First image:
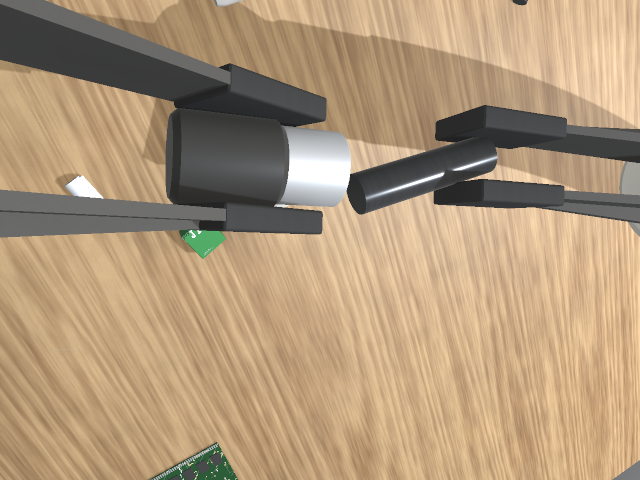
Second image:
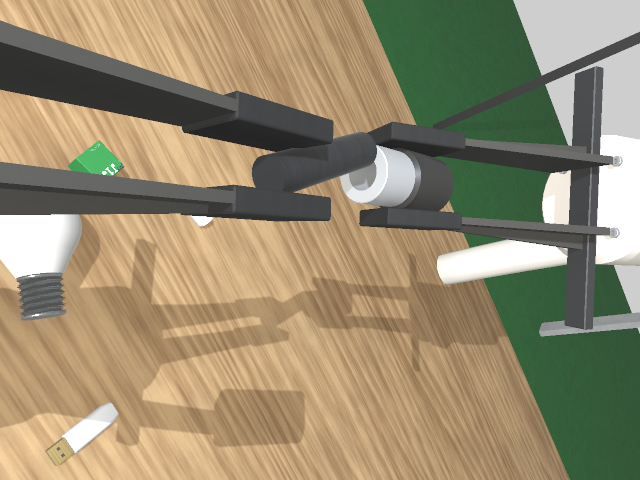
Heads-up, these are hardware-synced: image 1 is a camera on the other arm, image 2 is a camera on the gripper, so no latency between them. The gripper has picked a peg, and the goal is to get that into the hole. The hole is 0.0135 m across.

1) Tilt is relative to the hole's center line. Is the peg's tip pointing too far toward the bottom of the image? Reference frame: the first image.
Yes
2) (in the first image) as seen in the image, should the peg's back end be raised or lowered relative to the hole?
it should be lowered.
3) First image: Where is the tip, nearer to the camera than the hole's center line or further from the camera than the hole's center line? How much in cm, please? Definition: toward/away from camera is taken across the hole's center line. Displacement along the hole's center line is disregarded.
0.5 cm nearer
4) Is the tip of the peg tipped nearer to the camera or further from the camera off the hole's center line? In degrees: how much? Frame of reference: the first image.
1.2 degrees further
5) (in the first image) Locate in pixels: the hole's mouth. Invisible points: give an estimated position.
(334, 169)
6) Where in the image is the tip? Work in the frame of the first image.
(355, 194)
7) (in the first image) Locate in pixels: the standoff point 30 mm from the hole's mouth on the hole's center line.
(415, 176)
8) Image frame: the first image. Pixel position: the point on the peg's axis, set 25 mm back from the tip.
(422, 173)
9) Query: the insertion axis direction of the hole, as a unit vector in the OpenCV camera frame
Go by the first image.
[-0.92, -0.01, -0.39]
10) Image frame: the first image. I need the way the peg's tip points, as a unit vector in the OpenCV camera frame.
[-0.90, 0.31, -0.31]
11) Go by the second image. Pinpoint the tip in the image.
(361, 149)
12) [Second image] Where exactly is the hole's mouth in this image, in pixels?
(362, 173)
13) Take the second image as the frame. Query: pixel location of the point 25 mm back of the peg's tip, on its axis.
(320, 162)
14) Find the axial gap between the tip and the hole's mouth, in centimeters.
0.6
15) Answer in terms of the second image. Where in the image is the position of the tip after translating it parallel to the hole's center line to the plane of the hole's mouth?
(371, 152)
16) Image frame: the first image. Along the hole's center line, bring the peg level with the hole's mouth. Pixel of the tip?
(339, 193)
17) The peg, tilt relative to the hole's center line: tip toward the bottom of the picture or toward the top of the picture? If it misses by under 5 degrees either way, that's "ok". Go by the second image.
Up
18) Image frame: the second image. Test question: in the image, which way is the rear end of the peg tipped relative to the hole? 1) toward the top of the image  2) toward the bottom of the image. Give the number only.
2
